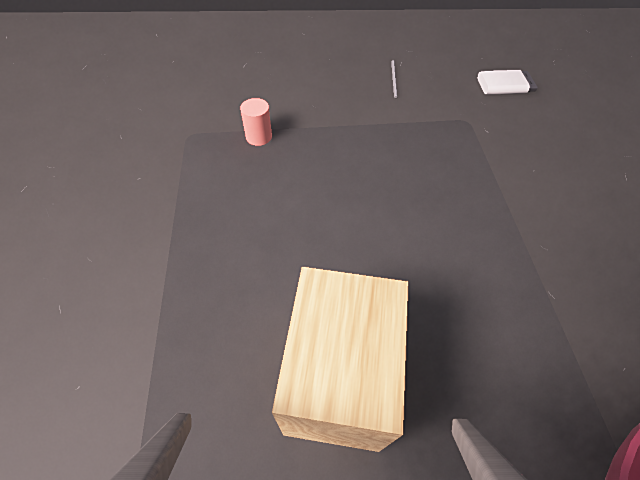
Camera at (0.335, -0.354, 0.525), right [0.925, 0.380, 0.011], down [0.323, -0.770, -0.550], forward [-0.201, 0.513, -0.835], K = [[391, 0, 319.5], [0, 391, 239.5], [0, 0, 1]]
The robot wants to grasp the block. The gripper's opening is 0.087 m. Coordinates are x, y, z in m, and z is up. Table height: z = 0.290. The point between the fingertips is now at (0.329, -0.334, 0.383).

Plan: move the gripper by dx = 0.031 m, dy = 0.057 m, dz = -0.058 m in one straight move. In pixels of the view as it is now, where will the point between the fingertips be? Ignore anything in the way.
(418, 354)

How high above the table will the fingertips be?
0.035 m

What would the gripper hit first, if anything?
The block

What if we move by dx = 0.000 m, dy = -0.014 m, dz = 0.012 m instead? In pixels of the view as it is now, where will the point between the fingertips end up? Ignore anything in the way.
(303, 465)

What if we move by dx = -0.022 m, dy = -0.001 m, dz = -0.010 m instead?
(265, 406)
